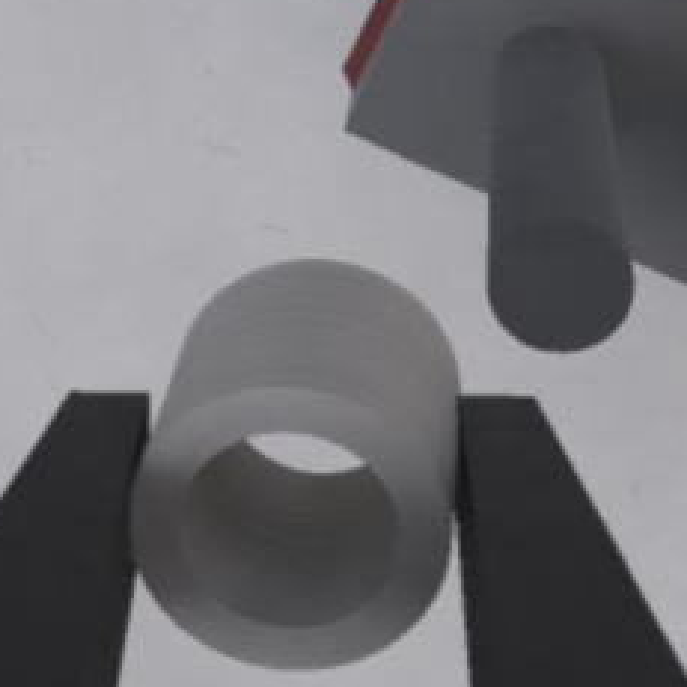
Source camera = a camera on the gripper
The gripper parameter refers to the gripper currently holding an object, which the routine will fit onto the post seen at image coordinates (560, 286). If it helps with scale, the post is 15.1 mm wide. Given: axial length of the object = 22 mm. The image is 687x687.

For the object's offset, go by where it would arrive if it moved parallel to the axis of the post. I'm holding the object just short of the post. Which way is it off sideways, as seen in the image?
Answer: Left.
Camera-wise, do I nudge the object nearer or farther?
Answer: farther
